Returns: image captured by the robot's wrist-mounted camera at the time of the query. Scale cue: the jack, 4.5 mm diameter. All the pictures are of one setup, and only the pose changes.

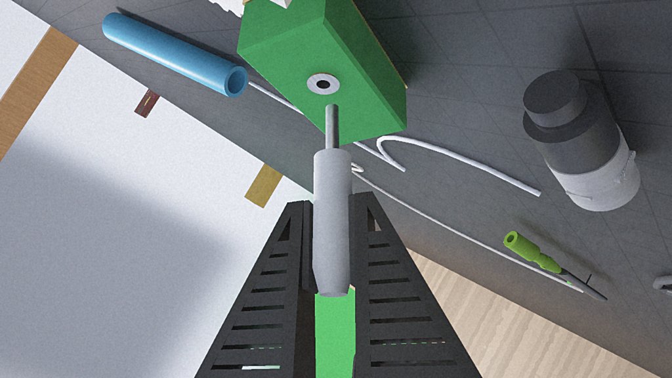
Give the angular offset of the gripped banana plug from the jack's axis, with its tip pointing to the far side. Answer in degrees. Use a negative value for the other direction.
1

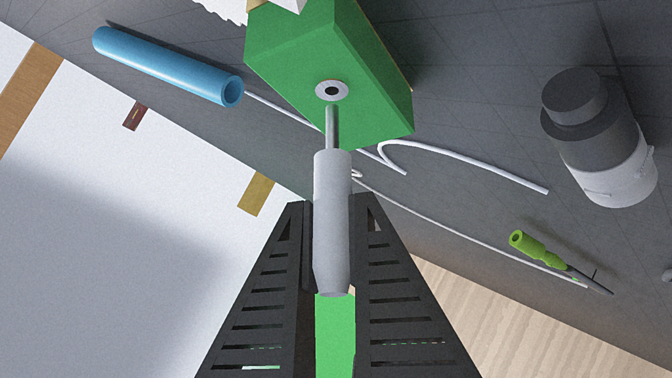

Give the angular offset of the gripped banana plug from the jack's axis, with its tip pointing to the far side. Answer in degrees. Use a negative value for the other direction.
0

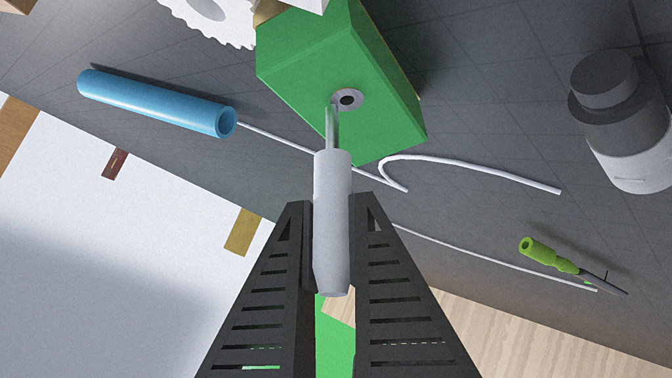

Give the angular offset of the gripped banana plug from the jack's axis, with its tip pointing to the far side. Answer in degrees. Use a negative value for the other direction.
-4

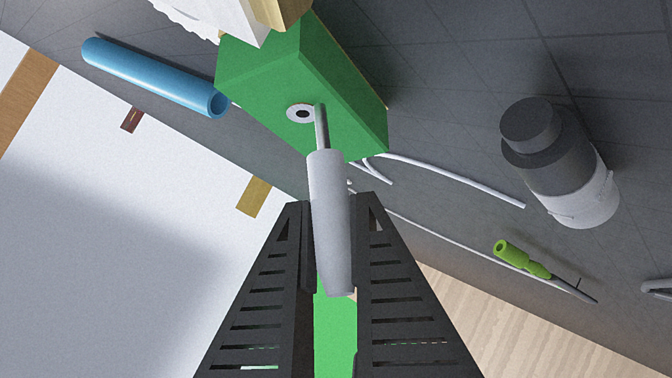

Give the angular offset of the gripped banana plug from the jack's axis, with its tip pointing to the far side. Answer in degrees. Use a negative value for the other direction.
-2

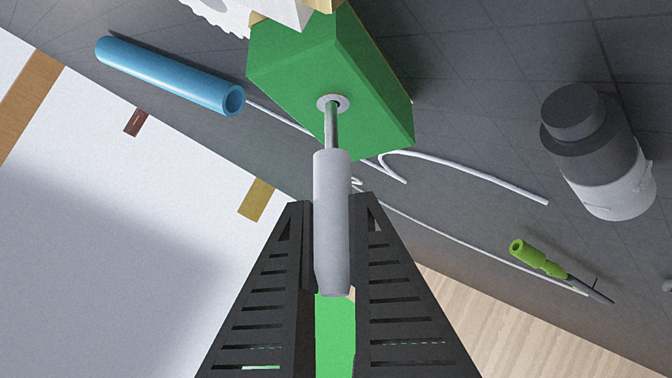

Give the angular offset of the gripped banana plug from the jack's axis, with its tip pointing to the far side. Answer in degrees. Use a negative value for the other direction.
-3
